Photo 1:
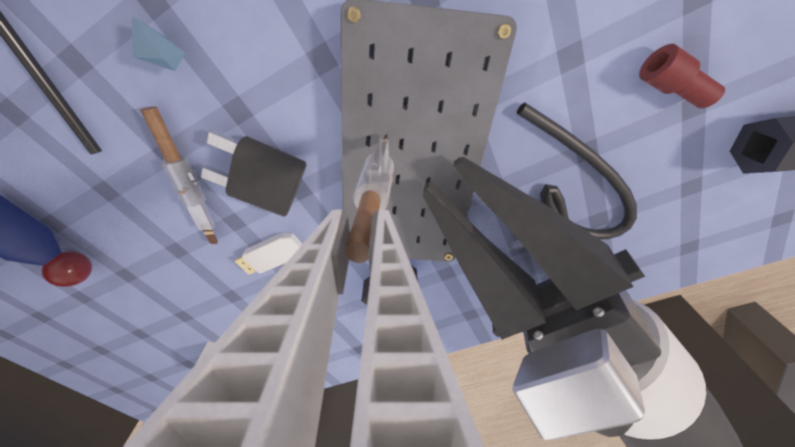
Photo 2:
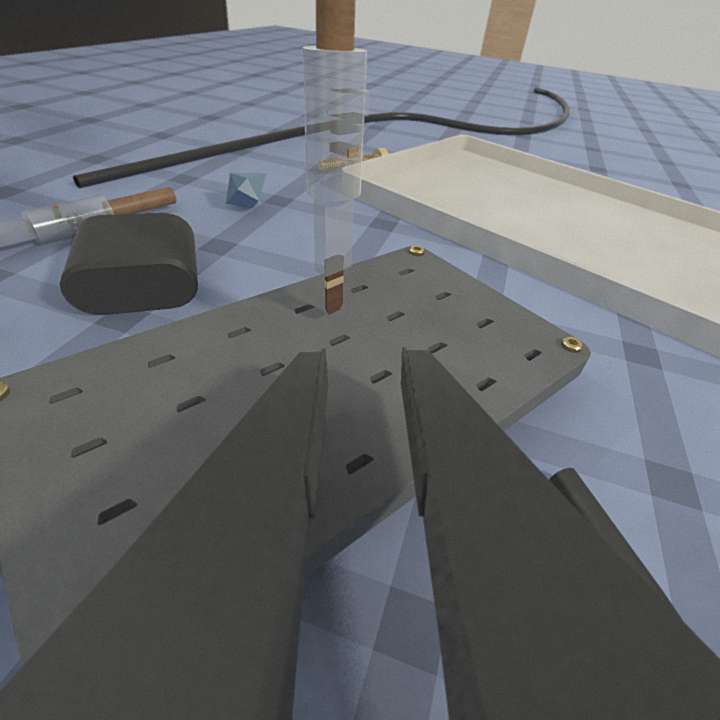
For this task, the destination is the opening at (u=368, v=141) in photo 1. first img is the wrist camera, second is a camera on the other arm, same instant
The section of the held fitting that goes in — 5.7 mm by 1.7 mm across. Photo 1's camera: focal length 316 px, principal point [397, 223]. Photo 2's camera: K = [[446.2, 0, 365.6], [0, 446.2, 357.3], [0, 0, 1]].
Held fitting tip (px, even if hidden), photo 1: [386, 138]
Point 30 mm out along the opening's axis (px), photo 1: [362, 167]
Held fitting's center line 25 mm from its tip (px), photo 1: [381, 159]
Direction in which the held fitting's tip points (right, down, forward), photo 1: [0.06, -0.57, 0.82]
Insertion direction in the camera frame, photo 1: [0.00, -0.58, 0.81]
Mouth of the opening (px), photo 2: [303, 308]
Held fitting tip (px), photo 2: [333, 311]
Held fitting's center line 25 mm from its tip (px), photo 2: [333, 222]
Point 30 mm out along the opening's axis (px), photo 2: [303, 206]
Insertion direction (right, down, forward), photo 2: [-0.09, 0.75, 0.65]
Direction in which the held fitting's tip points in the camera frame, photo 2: [-0.05, 0.78, 0.62]
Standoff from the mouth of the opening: 3 mm
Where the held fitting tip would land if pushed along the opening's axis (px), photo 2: [332, 320]
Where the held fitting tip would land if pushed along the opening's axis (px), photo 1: [386, 136]
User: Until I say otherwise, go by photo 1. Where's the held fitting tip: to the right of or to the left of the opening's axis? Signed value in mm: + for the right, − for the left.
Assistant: +9
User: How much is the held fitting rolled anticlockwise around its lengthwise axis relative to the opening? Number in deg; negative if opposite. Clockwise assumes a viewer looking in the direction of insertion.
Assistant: +5
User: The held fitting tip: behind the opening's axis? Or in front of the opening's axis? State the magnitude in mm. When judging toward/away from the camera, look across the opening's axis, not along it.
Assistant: 4 mm in front
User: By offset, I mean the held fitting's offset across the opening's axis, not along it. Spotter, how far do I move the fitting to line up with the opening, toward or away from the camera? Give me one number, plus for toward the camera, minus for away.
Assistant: -4 mm
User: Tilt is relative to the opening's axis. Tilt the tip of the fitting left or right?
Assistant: Left
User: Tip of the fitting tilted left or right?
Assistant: Right
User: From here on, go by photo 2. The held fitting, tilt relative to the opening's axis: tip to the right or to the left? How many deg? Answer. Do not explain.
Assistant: 2 deg right
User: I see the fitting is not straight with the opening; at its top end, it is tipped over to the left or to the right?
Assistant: It is tipped to the left.
